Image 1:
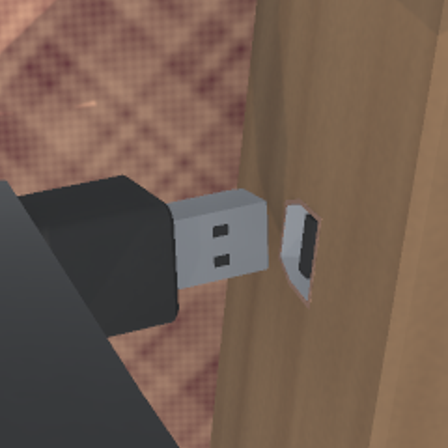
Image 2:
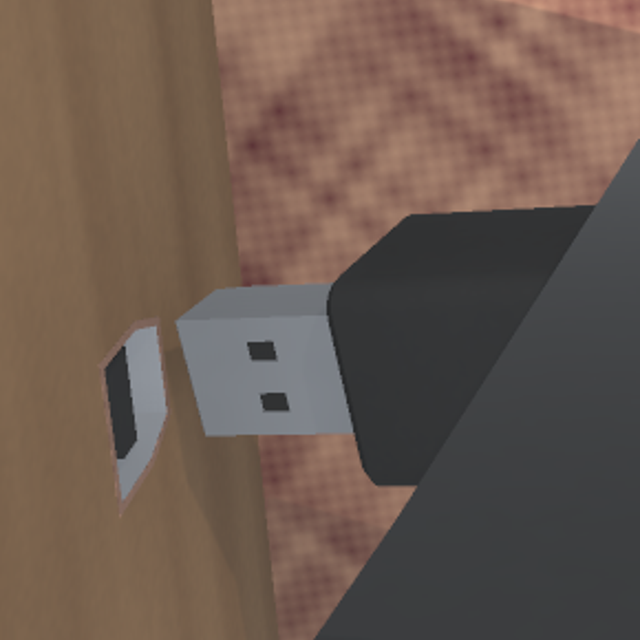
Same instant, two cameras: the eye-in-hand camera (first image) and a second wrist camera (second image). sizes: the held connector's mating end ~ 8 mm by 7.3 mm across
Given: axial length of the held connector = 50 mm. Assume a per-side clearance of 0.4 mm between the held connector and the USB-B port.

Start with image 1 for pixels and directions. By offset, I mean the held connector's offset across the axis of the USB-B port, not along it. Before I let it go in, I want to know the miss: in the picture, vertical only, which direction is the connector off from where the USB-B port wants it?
Up

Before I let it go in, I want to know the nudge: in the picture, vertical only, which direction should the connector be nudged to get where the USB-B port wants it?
Down

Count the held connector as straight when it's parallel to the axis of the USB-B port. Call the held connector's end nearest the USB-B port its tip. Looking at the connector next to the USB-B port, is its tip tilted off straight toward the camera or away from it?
Its tip is tilted off away from the camera.

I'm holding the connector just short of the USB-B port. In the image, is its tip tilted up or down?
Up

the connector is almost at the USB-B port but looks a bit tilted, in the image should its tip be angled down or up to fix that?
its tip should be angled down.

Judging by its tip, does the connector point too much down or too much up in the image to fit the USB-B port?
up

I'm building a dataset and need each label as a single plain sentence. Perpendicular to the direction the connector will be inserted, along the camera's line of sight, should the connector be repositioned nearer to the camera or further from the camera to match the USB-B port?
It should be repositioned nearer to the camera.

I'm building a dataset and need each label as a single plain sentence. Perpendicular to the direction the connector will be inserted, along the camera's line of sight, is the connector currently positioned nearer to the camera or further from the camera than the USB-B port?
It is positioned further from the camera.
